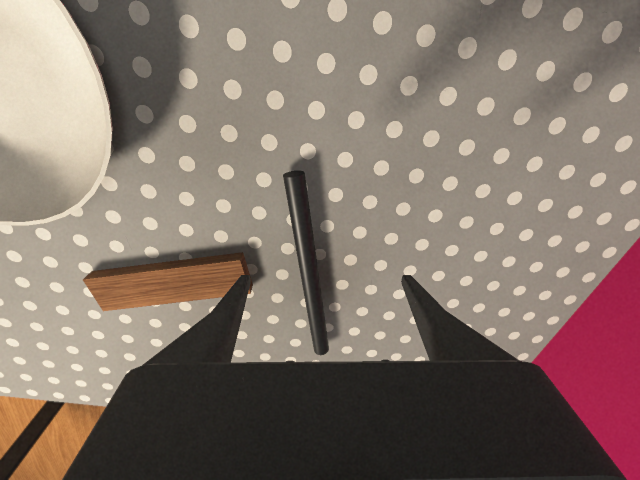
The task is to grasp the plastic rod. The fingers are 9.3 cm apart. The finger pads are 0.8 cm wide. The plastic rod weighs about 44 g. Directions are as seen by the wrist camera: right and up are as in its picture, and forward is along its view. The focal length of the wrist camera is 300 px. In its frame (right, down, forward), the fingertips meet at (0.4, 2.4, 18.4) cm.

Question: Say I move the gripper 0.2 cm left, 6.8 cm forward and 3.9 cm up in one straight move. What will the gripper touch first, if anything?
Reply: Nothing

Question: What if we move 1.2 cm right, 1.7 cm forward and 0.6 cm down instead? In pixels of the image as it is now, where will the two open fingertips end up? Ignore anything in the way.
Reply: (274, 284) and (413, 284)

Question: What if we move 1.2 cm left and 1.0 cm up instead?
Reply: (230, 263) and (381, 263)
